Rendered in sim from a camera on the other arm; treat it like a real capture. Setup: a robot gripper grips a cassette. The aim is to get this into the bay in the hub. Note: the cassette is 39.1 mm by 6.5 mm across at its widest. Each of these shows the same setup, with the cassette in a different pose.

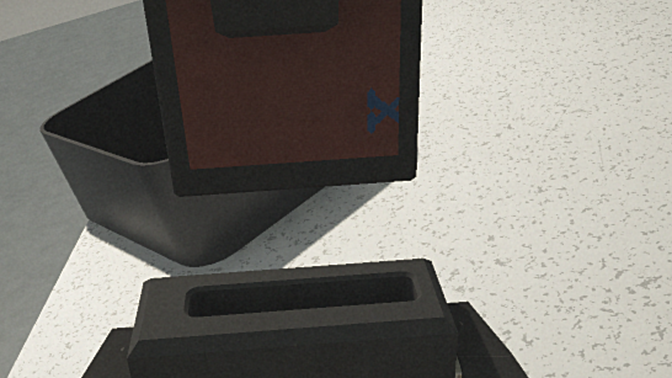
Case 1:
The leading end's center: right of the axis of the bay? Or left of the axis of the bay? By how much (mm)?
0 mm
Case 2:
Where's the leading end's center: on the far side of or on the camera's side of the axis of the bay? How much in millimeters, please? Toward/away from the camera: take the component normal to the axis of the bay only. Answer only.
0 mm
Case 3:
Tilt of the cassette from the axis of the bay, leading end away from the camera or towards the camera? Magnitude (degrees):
0°
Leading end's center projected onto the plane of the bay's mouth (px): [302, 293]
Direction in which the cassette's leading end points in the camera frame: [0.04, 0.83, 0.55]
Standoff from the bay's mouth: 22 mm

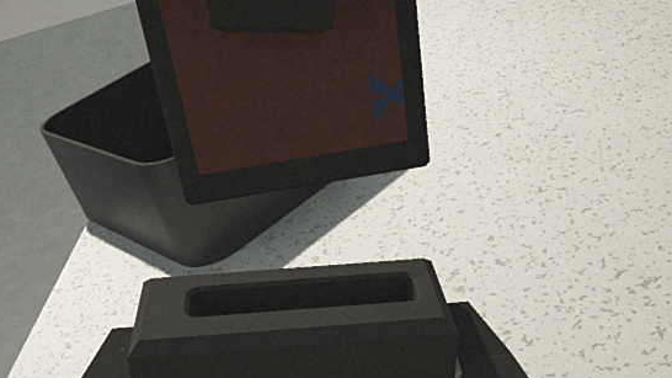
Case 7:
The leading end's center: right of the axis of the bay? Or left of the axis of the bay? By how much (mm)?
2 mm right
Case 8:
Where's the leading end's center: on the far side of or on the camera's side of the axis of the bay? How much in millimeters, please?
2 mm to the camera's side
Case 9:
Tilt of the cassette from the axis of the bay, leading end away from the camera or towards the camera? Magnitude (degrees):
6° towards
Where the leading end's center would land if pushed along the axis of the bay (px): [313, 299]
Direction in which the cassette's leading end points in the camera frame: [0.15, 0.87, 0.46]
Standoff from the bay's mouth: 23 mm

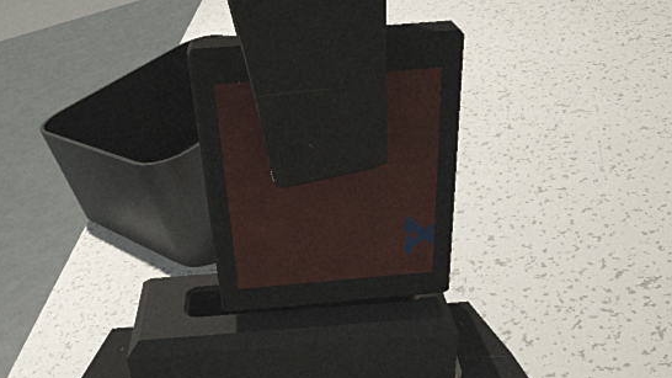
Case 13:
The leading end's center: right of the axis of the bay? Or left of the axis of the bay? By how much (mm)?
6 mm right
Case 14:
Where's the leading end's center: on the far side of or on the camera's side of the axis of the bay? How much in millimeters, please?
4 mm to the camera's side
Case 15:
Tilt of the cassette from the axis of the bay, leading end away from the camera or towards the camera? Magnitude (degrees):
0°
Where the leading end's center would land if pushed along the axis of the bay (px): [335, 303]
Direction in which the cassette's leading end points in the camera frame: [0.05, 0.83, 0.55]
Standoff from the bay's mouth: 2 mm

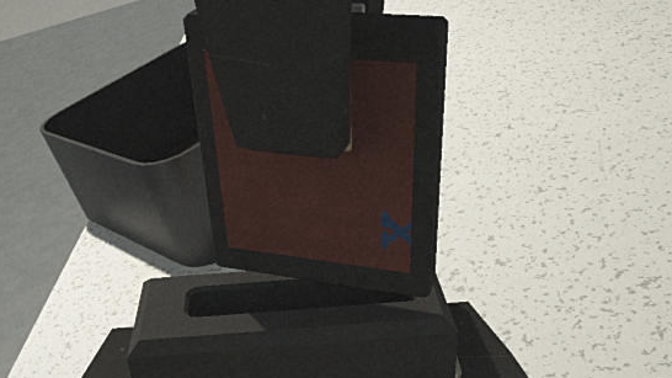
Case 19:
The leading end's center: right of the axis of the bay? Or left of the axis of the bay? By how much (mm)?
4 mm right
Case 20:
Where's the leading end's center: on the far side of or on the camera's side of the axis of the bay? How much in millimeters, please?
0 mm
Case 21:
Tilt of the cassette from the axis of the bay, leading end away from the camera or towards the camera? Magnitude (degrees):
0°
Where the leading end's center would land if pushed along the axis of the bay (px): [323, 292]
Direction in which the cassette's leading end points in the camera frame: [0.04, 0.83, 0.55]
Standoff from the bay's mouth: 4 mm

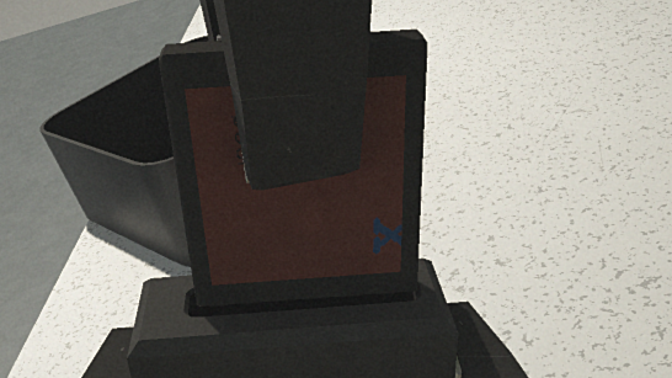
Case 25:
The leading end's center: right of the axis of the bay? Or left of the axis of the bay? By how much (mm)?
1 mm right
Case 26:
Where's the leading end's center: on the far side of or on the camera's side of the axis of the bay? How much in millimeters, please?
0 mm
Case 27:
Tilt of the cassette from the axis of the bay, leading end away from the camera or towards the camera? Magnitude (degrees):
0°
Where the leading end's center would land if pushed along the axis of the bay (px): [306, 293]
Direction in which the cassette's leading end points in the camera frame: [0.04, 0.83, 0.56]
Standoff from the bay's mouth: 0 mm

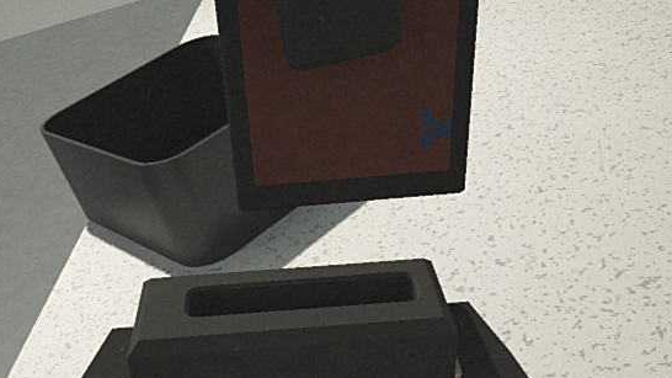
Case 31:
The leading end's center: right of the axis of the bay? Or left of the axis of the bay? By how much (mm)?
9 mm right
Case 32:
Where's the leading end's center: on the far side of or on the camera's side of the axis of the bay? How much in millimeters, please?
6 mm to the far side
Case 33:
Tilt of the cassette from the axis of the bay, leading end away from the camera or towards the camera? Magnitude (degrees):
1° away
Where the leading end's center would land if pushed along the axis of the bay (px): [352, 273]
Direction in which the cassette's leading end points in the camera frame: [0.04, 0.83, 0.56]
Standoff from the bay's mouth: 16 mm

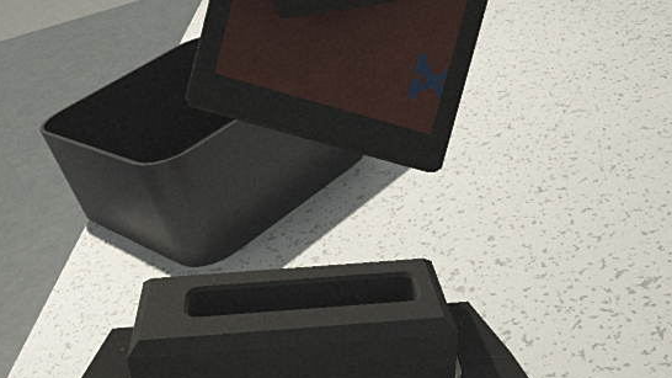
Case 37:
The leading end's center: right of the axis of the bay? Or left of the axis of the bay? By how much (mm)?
3 mm right
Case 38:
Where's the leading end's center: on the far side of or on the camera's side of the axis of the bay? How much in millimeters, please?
6 mm to the camera's side
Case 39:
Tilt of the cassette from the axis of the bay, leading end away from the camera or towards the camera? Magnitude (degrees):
28° towards
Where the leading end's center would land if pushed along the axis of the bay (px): [321, 312]
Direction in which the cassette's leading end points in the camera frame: [-0.25, 0.96, 0.09]
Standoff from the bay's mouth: 32 mm

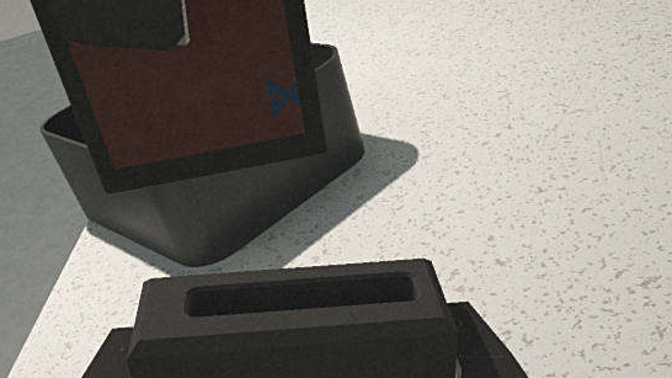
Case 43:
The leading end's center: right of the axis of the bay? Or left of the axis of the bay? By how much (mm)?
13 mm left
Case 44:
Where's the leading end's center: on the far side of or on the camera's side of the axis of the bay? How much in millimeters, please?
11 mm to the far side
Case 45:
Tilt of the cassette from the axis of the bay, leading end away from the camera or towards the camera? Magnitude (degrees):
7° away
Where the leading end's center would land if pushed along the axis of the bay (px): [229, 267]
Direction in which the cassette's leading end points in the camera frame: [0.14, 0.74, 0.65]
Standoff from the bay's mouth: 21 mm
